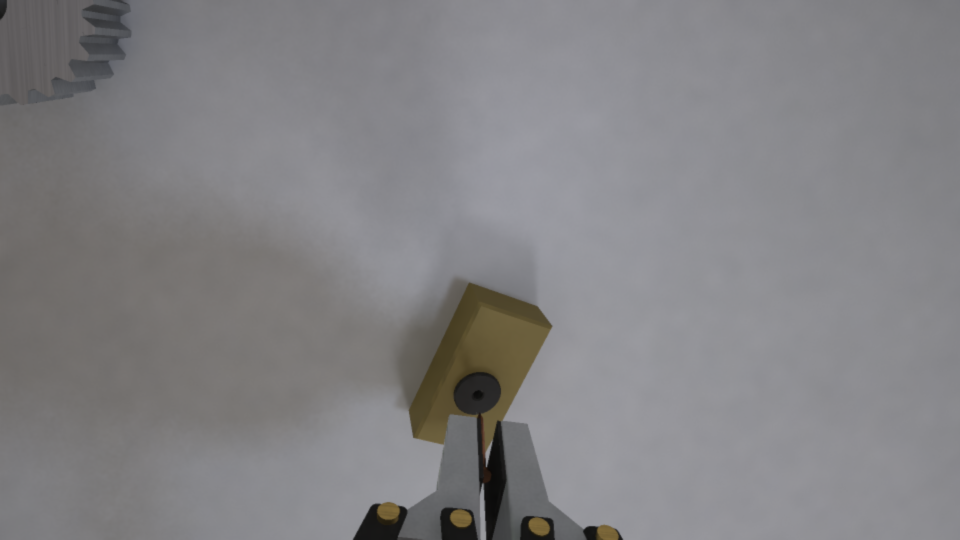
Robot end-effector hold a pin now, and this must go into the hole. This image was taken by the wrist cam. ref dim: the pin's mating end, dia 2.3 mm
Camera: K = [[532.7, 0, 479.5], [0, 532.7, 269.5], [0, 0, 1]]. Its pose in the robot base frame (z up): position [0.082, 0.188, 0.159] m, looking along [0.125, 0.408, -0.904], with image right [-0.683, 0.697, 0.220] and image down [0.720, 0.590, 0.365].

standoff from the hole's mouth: 5 mm
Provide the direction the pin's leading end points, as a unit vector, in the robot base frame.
[-0.14, 0.13, -0.98]
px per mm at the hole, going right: 3.1
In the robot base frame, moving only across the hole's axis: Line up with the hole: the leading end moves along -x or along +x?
-x
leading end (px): (479,413)
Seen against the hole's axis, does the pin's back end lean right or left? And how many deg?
Can't tell exactly from this view: somewhere between 39° left and 5° left. I'd look again from closer, or from another side.
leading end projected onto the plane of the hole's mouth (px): (476,403)
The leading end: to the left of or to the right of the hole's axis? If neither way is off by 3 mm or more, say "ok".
ok
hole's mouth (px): (478,395)
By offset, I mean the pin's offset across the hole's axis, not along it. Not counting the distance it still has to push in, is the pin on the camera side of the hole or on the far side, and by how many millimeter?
On the far side, 3 mm.
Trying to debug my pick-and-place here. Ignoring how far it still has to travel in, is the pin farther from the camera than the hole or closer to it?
Farther
